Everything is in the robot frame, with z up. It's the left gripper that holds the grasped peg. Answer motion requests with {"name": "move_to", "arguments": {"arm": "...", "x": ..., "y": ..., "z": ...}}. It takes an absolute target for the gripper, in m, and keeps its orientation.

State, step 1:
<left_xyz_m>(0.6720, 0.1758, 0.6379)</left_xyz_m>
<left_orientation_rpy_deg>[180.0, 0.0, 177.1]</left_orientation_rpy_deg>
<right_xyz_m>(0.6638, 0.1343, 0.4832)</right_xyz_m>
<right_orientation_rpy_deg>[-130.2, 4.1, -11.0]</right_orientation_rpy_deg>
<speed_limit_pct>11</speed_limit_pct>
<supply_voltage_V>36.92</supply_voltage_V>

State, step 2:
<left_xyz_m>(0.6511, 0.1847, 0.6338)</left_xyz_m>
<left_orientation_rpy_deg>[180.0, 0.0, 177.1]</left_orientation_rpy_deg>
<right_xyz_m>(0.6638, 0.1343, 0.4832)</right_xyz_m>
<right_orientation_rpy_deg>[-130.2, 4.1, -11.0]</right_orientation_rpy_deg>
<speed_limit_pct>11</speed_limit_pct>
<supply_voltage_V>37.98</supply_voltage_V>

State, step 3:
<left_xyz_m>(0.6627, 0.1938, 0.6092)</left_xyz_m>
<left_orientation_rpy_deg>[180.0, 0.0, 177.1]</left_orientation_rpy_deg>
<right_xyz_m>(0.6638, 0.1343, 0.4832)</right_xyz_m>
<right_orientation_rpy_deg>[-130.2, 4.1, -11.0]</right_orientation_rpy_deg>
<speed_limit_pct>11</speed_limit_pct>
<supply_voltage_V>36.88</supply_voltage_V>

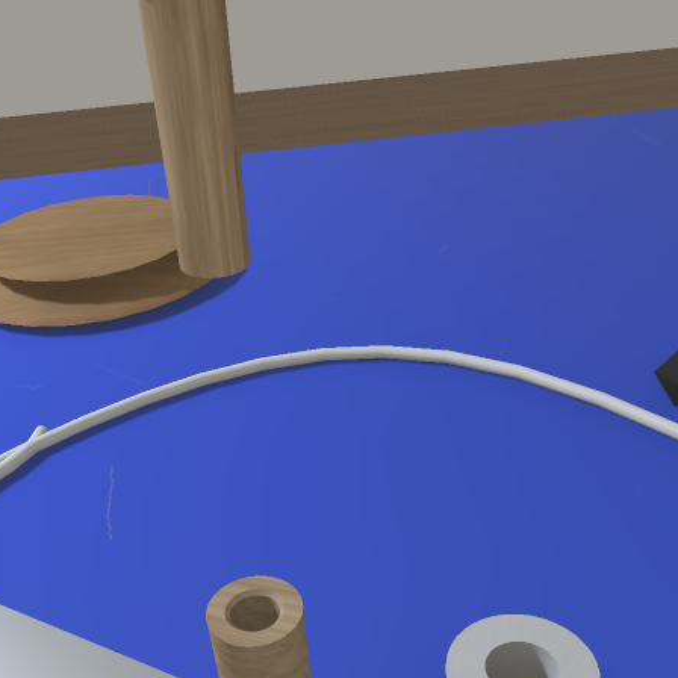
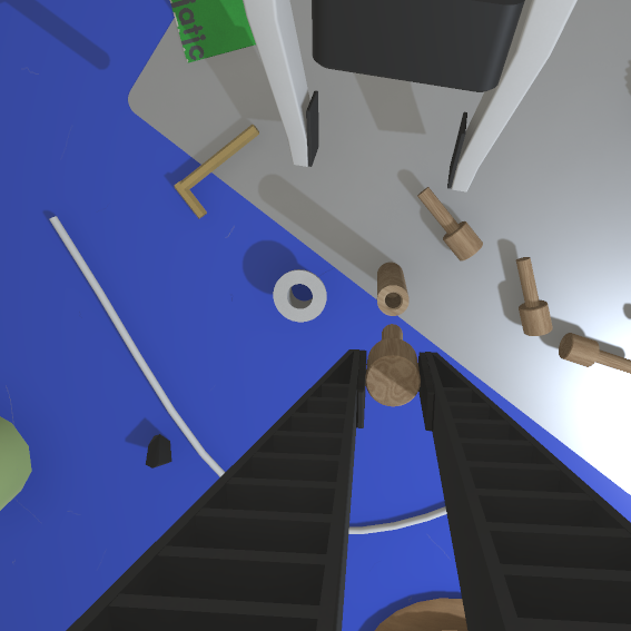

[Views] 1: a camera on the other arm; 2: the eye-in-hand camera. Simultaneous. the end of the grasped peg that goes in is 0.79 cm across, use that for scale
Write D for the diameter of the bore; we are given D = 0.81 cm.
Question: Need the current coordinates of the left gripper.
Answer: (0.6627, 0.1938, 0.6092)
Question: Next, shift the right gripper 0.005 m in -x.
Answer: {"name": "move_to", "arguments": {"arm": "right", "x": 0.6588, "y": 0.1343, "z": 0.4832}}
